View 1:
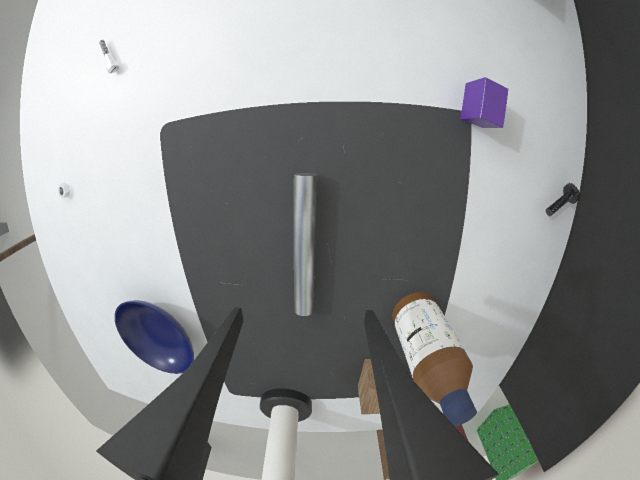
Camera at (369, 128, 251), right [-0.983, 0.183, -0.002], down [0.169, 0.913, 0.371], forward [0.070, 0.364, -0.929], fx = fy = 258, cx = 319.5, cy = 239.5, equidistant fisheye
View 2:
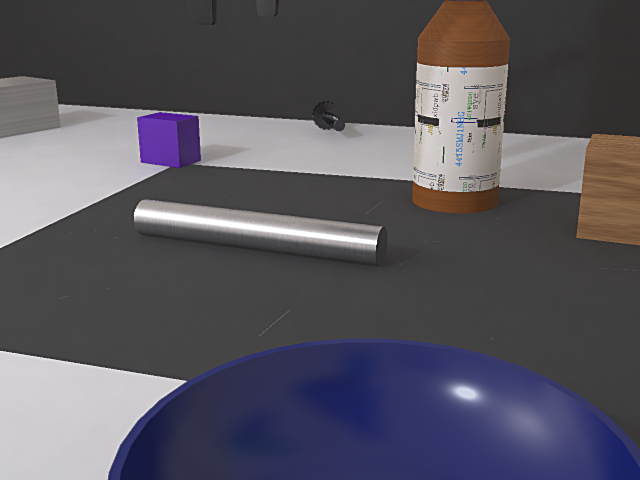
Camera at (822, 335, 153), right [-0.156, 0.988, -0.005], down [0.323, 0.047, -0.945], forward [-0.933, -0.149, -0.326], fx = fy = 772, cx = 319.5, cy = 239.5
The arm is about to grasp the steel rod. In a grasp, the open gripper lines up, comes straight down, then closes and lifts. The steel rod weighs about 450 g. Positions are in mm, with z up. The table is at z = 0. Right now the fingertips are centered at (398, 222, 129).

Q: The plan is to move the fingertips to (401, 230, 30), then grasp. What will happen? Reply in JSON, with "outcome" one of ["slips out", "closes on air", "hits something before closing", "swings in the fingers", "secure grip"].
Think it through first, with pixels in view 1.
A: Open fingertips: (268, 256) and (346, 257)
Their height above the table: 30 mm
Way in: clear.
Between the pads: nothing. They close 8 mm short of it.
Answer: {"outcome": "closes on air"}

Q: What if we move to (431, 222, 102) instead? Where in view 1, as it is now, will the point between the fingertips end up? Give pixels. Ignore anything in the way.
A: (259, 298)

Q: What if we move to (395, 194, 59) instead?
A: (303, 231)

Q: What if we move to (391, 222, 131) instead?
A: (314, 317)

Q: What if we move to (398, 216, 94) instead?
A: (303, 278)

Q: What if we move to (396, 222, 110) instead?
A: (306, 298)

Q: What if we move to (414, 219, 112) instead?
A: (278, 299)

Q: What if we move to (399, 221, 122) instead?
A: (300, 307)

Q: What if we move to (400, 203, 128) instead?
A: (291, 289)
